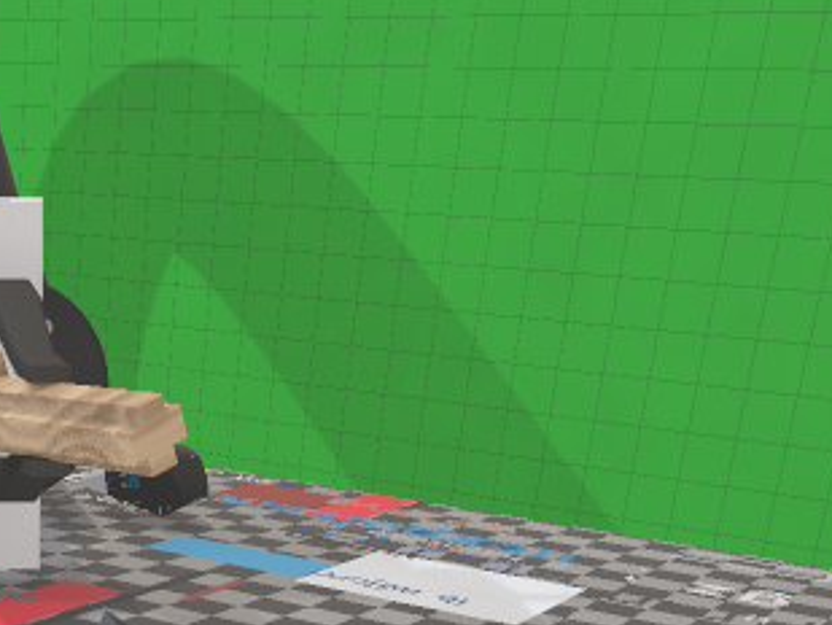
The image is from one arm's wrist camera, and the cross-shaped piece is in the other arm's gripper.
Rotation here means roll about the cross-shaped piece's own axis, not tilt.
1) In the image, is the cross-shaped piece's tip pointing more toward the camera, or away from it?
Toward

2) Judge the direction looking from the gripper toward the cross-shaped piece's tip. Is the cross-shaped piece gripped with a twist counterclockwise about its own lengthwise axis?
No

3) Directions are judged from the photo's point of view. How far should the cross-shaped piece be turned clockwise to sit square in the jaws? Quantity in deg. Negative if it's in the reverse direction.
+20

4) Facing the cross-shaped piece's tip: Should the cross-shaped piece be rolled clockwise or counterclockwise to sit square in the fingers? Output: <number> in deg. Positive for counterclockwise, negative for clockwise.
-20
